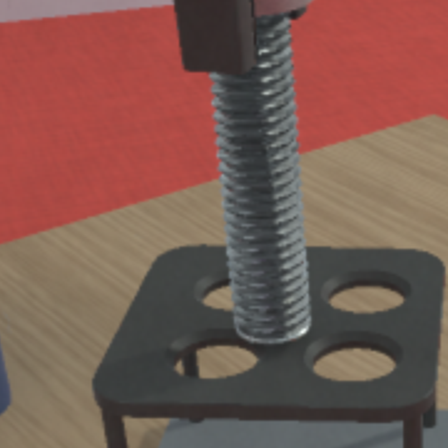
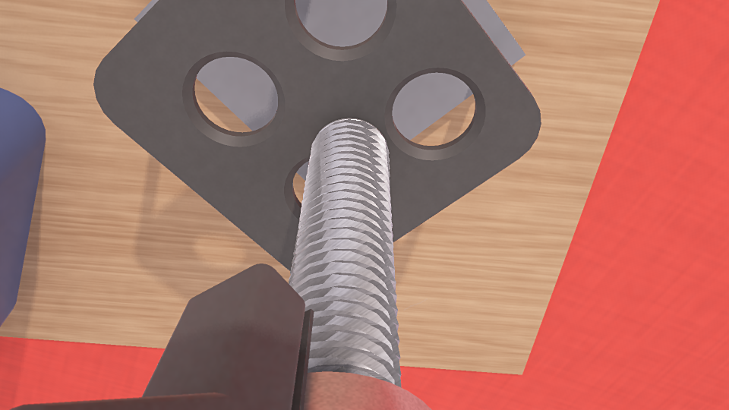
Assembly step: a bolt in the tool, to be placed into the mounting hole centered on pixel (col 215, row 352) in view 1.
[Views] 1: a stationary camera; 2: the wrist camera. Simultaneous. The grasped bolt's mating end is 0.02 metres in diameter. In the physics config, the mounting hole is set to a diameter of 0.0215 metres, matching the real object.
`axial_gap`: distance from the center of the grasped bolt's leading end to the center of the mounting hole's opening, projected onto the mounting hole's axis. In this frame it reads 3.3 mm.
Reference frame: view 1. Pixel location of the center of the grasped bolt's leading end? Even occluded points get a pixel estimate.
(273, 327)
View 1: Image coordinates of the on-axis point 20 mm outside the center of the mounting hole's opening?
(207, 282)
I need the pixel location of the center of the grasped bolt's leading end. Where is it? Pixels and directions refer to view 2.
(350, 151)
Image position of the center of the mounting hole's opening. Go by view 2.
(330, 193)
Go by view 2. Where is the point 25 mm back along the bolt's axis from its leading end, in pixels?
(346, 205)
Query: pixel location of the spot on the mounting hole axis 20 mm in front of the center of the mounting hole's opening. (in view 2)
(326, 237)
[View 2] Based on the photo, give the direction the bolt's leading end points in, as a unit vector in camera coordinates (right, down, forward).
[0.01, -0.55, 0.83]
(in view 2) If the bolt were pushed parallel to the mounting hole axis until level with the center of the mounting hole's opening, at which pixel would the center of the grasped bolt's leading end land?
(350, 145)
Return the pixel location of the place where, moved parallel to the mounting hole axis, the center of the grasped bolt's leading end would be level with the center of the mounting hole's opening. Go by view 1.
(274, 338)
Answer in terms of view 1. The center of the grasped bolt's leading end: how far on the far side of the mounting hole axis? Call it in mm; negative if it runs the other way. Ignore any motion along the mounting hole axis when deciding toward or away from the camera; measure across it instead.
4.4
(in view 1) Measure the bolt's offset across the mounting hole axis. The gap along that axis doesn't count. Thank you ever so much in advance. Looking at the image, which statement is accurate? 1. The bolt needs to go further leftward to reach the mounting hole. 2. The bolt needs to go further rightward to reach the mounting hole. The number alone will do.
1
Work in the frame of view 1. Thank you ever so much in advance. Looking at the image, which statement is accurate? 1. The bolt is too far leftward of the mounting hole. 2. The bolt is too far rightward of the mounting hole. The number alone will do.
2
